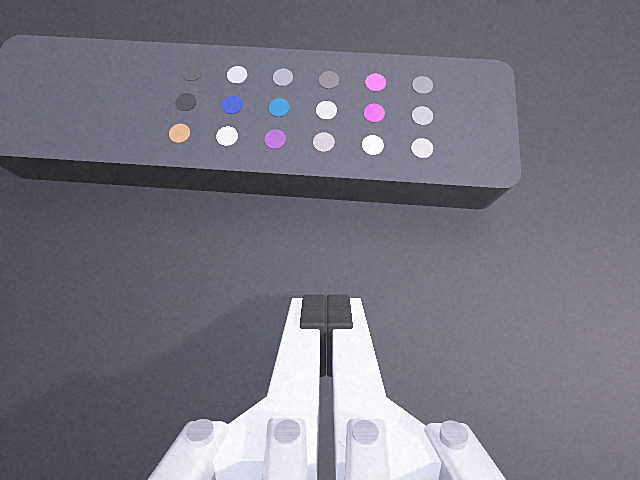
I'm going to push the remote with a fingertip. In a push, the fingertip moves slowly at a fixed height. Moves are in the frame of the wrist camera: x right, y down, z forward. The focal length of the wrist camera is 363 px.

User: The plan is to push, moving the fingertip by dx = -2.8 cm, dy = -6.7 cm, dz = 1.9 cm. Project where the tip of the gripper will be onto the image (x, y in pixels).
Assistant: (246, 117)

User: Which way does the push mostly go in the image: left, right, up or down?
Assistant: up

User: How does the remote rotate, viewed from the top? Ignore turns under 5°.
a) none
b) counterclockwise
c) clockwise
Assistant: a

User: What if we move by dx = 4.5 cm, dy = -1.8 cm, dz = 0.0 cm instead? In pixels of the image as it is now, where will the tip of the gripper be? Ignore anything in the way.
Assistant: (474, 258)
